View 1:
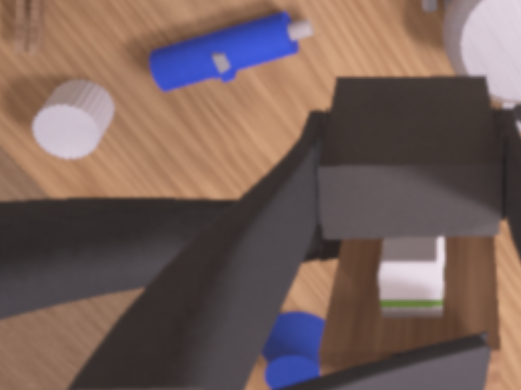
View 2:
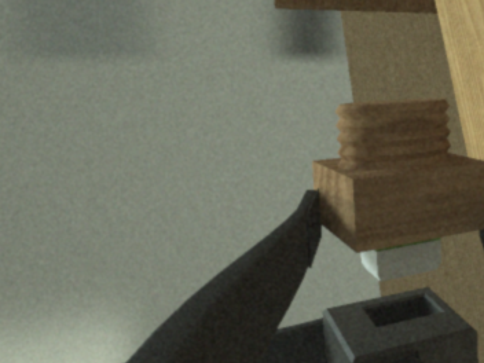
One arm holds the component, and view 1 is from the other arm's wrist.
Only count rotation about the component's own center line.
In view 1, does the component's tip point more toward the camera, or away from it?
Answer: Toward
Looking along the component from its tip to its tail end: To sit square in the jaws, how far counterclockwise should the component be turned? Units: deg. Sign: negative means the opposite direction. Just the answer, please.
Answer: 24
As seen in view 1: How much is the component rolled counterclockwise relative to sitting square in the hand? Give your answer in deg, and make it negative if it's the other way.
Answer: -24
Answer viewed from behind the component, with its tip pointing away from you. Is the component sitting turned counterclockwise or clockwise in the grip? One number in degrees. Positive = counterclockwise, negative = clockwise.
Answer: 24
